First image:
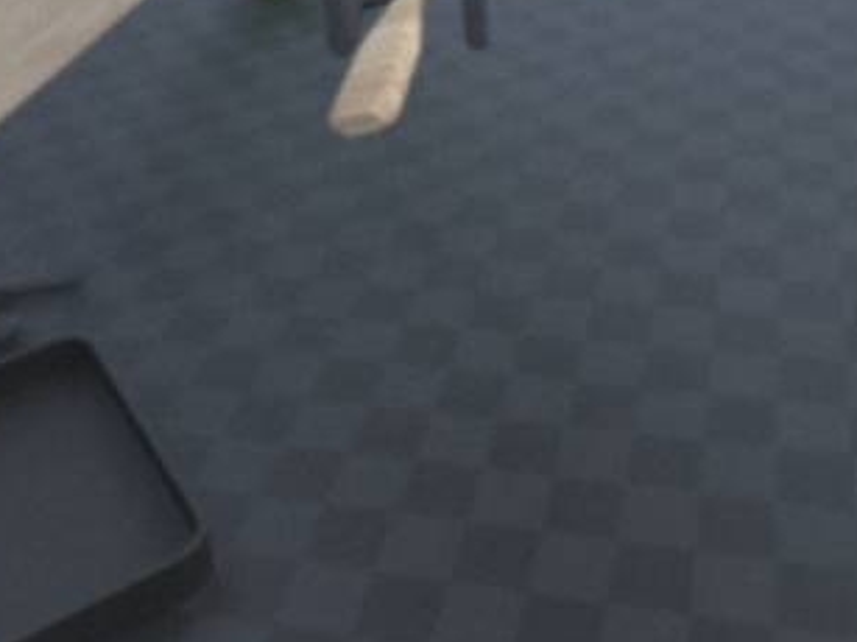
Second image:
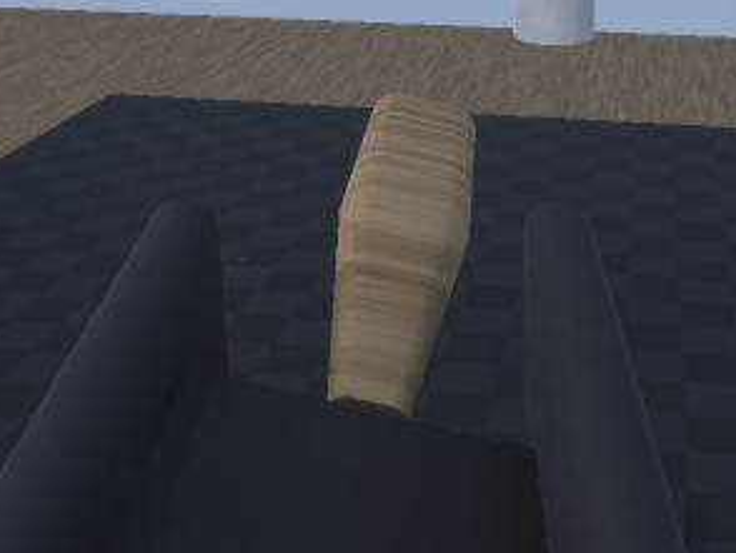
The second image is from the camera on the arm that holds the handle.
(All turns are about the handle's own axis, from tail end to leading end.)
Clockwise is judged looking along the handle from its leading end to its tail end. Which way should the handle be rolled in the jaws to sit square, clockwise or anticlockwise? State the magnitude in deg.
clockwise, 13°
